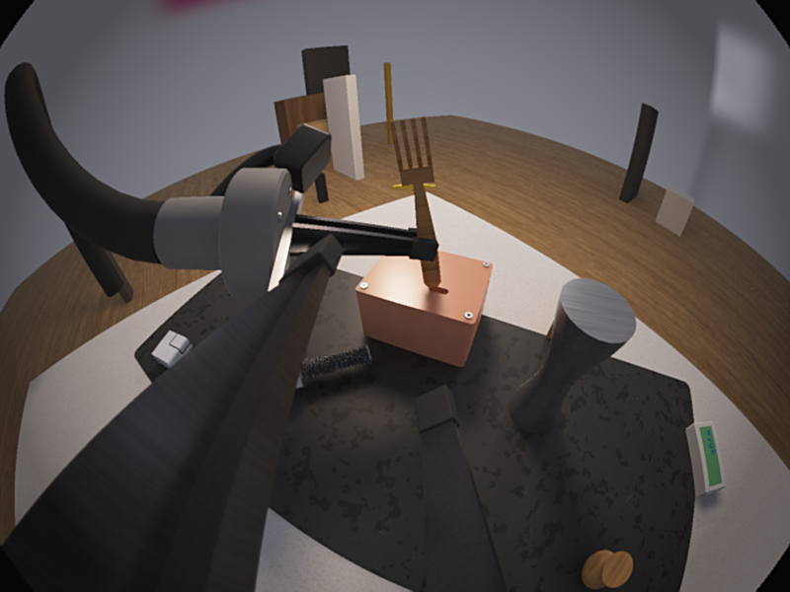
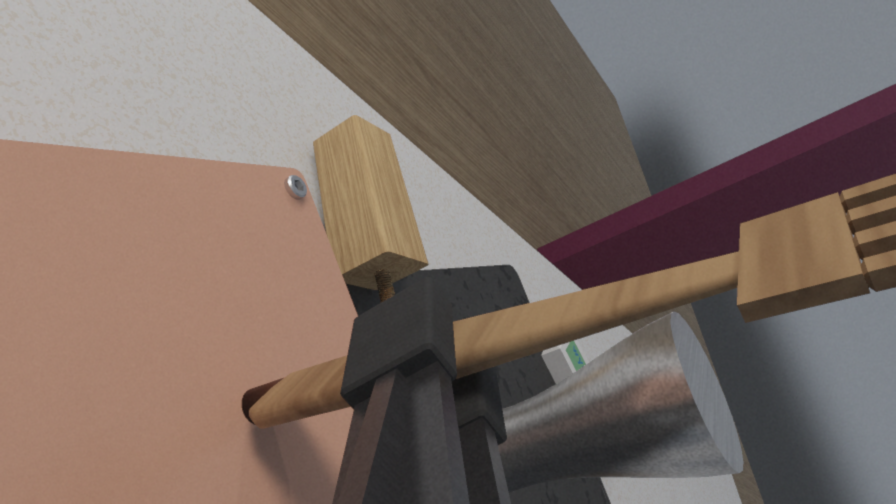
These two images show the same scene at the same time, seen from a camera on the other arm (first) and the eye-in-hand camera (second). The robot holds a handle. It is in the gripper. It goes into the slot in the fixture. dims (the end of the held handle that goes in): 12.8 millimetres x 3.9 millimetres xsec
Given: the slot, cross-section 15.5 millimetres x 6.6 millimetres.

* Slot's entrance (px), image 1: (438, 289)
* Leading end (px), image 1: (432, 286)
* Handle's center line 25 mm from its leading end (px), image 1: (429, 259)
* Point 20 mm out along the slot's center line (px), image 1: (440, 268)
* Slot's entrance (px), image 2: (274, 399)
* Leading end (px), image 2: (264, 403)
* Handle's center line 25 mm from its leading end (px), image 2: (366, 374)
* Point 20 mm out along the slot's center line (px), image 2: (356, 364)
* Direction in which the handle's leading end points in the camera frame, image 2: [-0.78, 0.31, 0.55]
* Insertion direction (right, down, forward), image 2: [-0.81, 0.40, 0.44]
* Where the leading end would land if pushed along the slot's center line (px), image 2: (256, 406)
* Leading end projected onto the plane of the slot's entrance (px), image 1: (432, 288)

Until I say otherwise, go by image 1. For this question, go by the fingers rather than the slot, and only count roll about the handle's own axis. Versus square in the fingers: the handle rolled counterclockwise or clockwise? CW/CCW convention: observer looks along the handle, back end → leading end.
Clockwise

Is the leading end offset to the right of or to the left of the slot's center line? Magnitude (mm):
Left, 4.3 mm

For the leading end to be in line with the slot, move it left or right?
Right

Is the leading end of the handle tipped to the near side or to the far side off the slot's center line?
Far side

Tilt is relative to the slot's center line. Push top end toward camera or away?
away

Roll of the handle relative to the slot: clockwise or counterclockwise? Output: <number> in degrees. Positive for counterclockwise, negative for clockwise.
22

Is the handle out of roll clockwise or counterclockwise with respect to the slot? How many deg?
Counterclockwise, 22°

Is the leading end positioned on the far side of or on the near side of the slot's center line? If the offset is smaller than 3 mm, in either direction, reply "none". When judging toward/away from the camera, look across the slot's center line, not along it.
none

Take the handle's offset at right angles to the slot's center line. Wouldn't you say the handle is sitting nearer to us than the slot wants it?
No

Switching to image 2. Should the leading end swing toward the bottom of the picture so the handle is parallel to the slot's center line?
Yes

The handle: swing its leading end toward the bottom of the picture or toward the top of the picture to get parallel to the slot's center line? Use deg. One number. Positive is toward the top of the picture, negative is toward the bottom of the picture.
-5
